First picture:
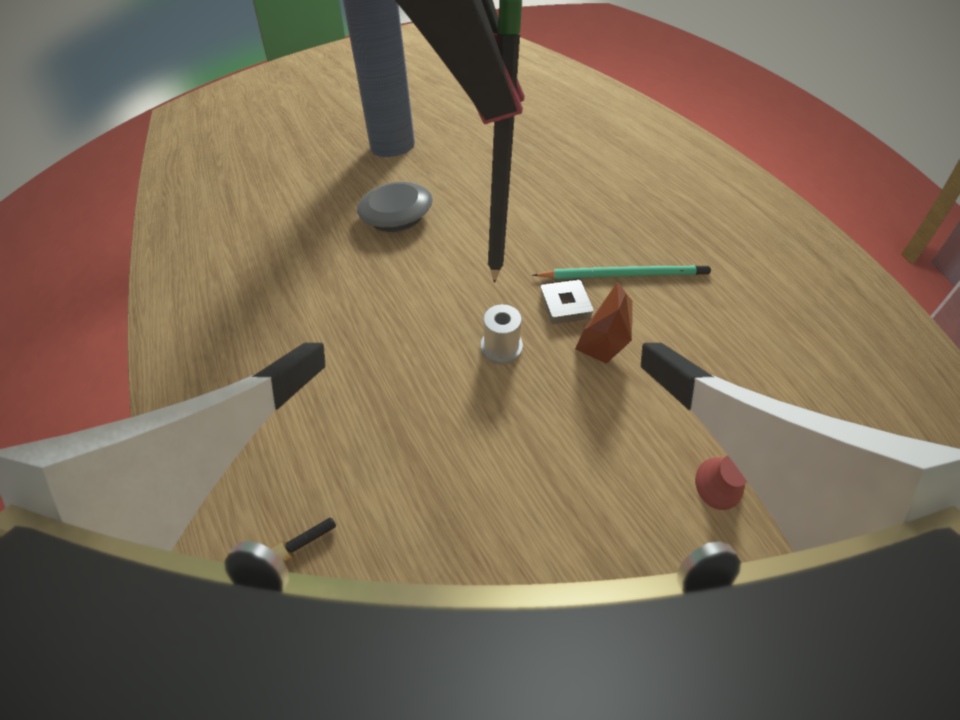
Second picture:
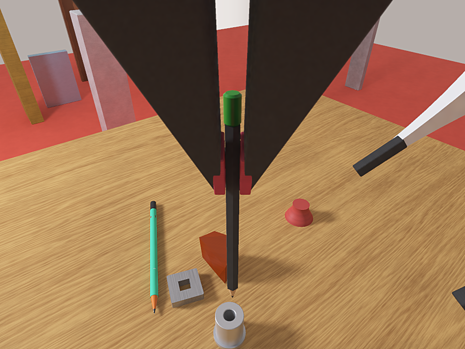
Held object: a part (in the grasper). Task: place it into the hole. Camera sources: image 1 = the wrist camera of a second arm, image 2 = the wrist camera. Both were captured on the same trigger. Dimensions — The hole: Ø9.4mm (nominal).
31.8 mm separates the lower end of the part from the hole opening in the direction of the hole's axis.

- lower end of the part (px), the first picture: [494, 282]
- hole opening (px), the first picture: [502, 318]
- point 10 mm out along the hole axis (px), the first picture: [502, 307]
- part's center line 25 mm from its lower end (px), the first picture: [496, 247]
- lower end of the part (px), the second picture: [232, 297]
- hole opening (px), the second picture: [229, 314]
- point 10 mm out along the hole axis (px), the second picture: [229, 307]
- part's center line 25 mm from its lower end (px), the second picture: [232, 273]
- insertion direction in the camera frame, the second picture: [0.00, 0.80, 0.59]
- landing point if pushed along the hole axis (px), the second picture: [232, 321]
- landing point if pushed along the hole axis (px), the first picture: [494, 320]
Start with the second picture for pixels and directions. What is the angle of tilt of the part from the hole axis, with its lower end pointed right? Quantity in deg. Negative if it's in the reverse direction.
0.3
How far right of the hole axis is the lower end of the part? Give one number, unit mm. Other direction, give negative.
2
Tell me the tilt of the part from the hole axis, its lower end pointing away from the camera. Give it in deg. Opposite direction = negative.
-2.0
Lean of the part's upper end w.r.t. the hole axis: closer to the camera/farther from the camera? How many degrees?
2.0° farther
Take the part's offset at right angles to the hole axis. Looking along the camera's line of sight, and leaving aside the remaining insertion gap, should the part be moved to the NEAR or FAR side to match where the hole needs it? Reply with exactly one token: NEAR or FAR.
FAR
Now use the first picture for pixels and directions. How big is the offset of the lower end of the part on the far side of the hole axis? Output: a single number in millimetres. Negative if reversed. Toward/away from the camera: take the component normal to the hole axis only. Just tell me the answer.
-2
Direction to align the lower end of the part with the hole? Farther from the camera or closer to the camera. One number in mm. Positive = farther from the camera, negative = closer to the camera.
2
